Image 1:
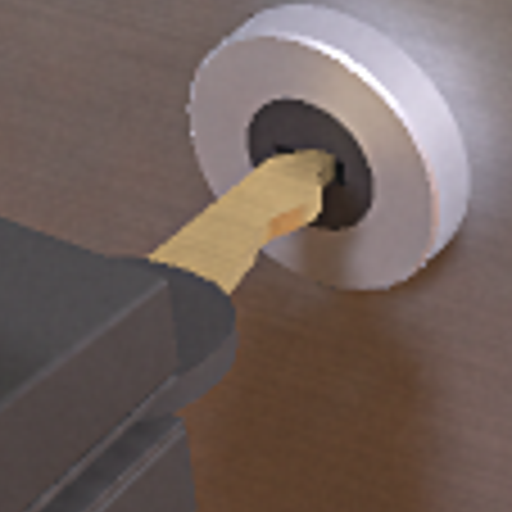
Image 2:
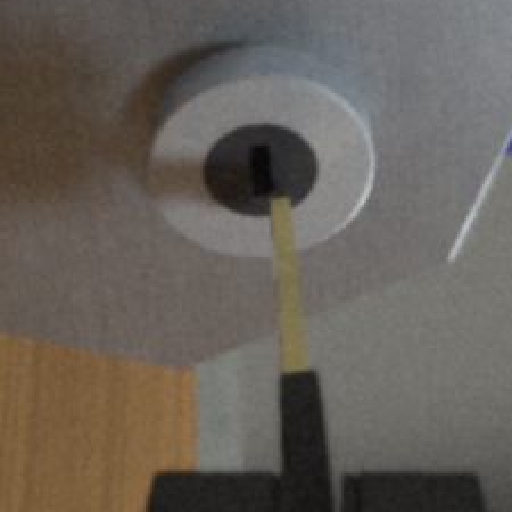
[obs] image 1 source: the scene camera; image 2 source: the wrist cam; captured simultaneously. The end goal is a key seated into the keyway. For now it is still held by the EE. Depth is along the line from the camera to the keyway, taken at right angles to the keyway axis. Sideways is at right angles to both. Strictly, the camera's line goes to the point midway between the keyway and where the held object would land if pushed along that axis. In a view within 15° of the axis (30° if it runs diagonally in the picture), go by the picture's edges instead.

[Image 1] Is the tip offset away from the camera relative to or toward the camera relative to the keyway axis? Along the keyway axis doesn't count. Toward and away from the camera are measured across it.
toward
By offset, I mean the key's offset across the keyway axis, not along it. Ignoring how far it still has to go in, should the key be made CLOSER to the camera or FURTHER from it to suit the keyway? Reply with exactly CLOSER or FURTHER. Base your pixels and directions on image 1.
FURTHER
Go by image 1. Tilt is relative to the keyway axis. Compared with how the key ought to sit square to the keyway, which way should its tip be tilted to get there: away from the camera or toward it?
Toward it
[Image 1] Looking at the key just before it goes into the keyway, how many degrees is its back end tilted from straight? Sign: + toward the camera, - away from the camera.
+4°
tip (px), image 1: (323,162)
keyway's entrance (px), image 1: (310,164)
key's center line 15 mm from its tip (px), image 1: (220,248)
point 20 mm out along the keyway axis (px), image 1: (166,289)
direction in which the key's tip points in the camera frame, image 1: [0.41, -0.42, 0.81]
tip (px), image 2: (278,198)
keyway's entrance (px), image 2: (260,170)
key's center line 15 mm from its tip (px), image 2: (290,334)
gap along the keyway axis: 1.4 mm
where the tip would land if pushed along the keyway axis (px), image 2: (278,188)
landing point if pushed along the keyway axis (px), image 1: (333,154)
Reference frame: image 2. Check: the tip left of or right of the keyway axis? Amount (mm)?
right, 1.9 mm
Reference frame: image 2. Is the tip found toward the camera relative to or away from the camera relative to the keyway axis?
away
